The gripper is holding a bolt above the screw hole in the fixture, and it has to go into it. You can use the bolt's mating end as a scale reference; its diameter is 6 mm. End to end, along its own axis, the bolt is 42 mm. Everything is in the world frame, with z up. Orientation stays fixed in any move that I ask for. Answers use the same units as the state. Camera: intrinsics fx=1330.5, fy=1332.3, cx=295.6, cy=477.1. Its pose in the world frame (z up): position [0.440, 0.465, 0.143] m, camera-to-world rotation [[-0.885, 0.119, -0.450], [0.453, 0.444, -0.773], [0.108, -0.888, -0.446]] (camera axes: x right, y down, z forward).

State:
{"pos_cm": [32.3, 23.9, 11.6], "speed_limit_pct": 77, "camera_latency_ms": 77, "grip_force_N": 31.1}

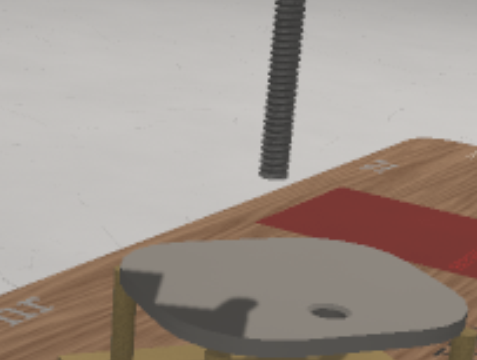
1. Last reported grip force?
31.1 N
